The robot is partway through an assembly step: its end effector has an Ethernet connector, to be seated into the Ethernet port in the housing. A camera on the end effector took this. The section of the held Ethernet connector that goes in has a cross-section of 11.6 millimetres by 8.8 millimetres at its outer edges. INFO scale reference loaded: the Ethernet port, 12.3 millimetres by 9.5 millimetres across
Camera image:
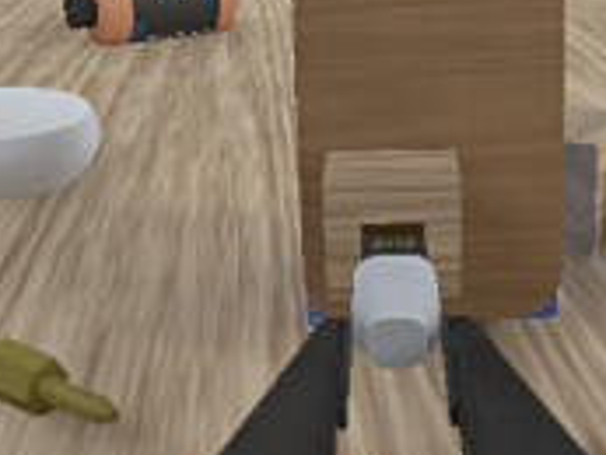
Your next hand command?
It's lined up and straight, so push it straight in.
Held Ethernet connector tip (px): (394, 255)
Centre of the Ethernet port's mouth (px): (393, 240)
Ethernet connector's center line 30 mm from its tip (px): (396, 329)
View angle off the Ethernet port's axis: 23 deg
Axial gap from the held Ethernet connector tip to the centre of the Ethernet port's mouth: 6.7 mm
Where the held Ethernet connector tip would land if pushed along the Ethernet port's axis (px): (393, 241)
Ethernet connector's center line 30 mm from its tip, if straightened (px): (395, 329)
